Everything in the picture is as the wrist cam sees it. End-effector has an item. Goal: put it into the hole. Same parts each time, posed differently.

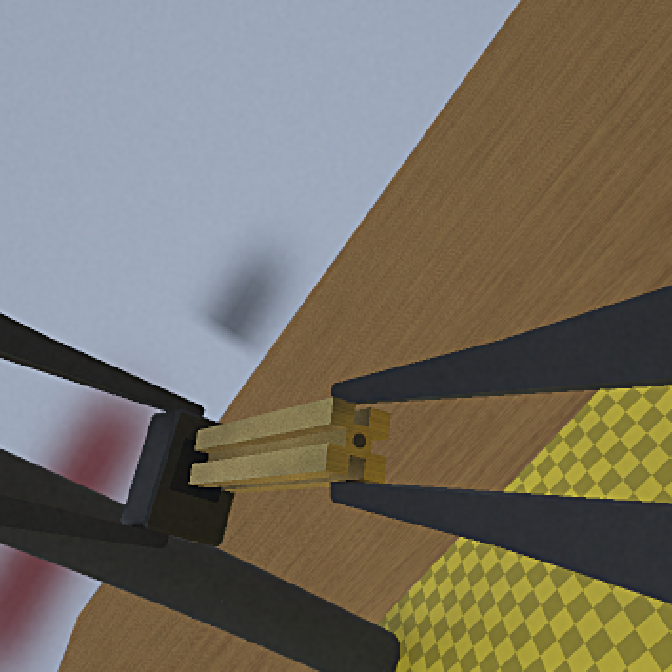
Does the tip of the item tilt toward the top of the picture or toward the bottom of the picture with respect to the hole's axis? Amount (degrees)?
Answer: 3° down

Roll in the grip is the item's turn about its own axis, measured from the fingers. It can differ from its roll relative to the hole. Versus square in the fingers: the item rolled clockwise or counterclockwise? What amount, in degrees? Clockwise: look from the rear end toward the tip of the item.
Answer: 11° clockwise

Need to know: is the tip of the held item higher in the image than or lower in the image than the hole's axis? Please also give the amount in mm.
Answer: 3.1 mm higher
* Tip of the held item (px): (218, 462)
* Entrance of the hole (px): (201, 470)
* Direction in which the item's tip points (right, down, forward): [-0.60, 0.10, 0.79]
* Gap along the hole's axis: 12.3 mm

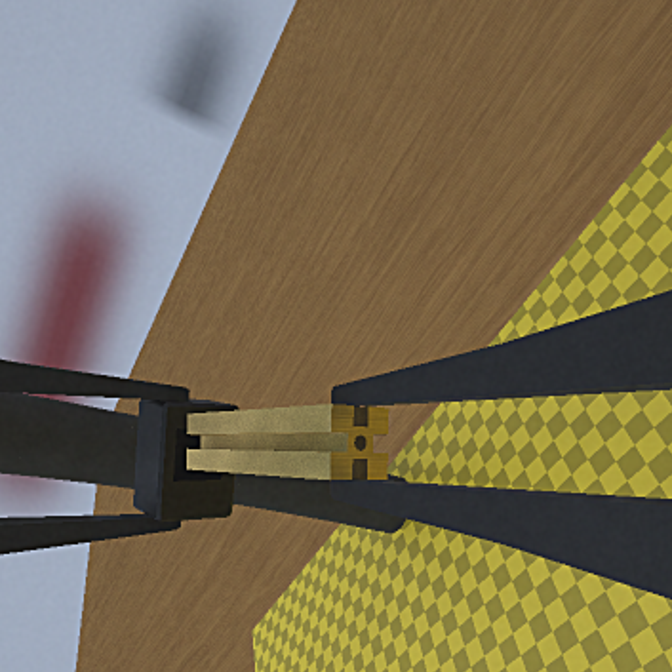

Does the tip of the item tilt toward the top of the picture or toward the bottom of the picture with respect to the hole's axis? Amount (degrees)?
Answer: 7° down

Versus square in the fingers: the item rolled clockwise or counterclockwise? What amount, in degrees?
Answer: 1° clockwise

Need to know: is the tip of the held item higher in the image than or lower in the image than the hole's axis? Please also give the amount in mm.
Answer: 6.0 mm higher
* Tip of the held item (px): (212, 442)
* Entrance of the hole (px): (199, 454)
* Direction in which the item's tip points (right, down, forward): [-0.63, 0.01, 0.78]
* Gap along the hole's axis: 18.2 mm

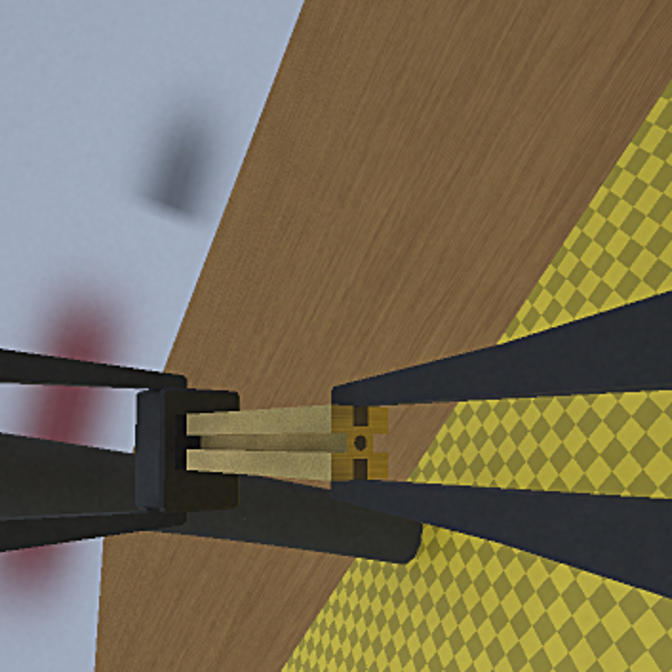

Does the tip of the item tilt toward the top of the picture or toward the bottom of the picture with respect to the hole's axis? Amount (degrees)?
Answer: 0°

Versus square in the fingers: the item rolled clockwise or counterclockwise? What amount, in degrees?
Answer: 0°

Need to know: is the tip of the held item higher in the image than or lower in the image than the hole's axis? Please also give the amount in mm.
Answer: 0.0 mm
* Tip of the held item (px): (212, 442)
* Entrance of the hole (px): (201, 442)
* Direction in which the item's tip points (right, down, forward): [-0.63, 0.01, 0.78]
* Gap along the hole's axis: 9.0 mm

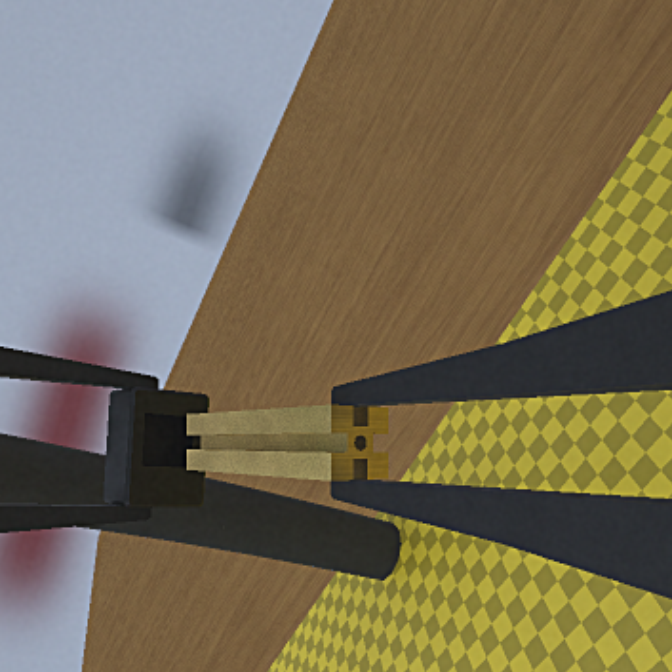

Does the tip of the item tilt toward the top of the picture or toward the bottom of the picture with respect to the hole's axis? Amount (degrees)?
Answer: 0°

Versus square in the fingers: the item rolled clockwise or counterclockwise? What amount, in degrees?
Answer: 0°

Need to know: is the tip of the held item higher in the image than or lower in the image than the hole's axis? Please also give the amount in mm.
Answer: 0.5 mm lower
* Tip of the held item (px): (212, 442)
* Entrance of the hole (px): (168, 440)
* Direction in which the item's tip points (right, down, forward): [-0.63, 0.01, 0.78]
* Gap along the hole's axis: 27.3 mm

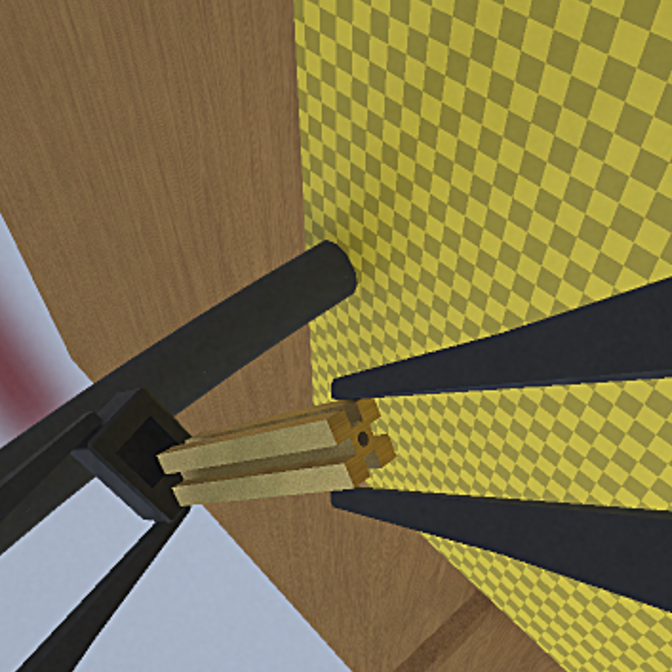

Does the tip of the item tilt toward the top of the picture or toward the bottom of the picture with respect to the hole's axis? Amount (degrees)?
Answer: 5° down

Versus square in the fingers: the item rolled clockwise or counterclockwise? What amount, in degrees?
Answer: 24° counterclockwise

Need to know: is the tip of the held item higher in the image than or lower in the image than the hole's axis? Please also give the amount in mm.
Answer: 6.6 mm lower
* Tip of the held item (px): (190, 468)
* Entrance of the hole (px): (151, 452)
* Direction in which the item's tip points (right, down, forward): [-0.71, 0.13, 0.69]
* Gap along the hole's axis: 31.6 mm

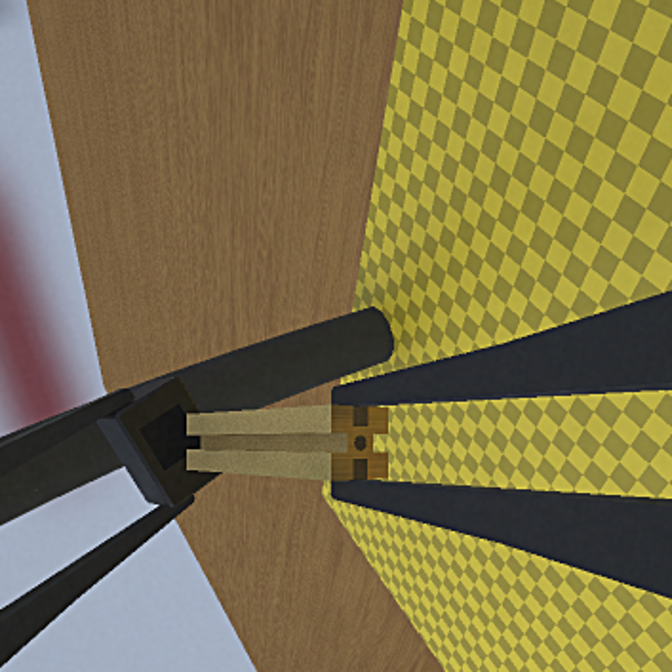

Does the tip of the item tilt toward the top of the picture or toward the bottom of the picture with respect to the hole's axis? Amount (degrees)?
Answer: 1° down

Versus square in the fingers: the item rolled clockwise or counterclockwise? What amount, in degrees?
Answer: 0°

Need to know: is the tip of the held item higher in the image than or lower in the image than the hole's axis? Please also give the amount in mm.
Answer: 1.8 mm lower
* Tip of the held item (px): (212, 442)
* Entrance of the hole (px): (171, 436)
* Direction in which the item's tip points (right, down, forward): [-0.63, 0.01, 0.78]
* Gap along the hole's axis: 40.5 mm

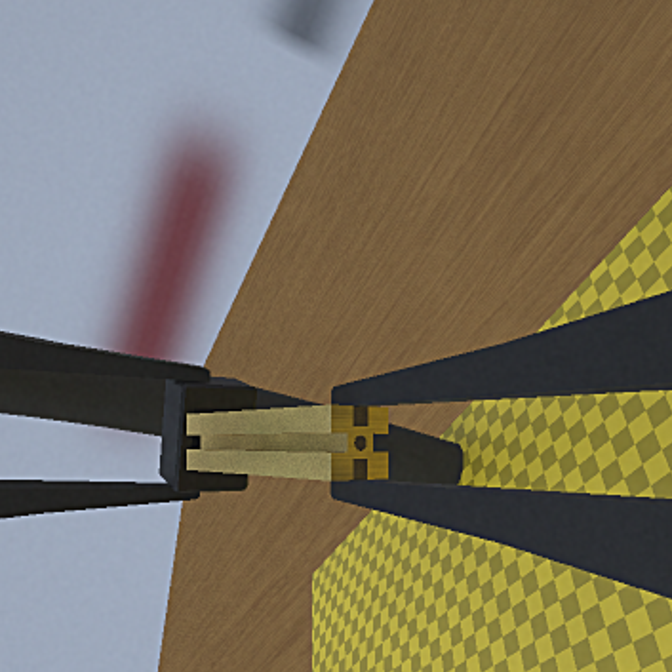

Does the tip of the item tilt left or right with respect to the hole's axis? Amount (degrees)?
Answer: 10° left

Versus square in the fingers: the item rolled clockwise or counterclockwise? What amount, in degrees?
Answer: 0°

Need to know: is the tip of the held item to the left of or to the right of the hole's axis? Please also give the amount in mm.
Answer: 12.8 mm left
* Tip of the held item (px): (212, 442)
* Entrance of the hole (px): (216, 432)
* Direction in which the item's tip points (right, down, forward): [-0.63, 0.01, 0.78]
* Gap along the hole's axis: 33.6 mm

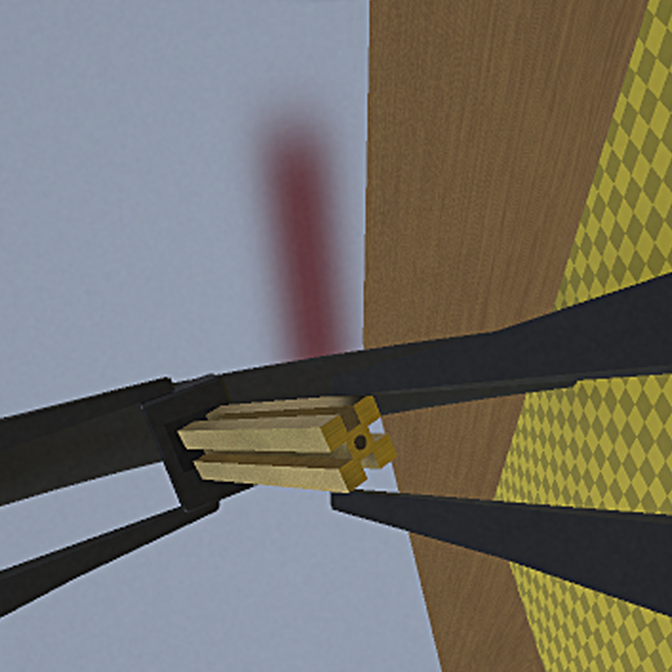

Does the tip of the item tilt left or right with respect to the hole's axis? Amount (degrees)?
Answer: 21° left

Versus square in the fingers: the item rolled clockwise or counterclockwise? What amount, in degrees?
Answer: 29° counterclockwise

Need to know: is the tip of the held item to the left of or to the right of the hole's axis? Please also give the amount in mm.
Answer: 3.2 mm right
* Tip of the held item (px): (212, 441)
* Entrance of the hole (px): (199, 439)
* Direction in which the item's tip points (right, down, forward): [-0.63, 0.01, 0.78]

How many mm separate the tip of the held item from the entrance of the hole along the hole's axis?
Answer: Hard to tell from nearly end-on: about 0 to 23 mm. A look from the side would help.
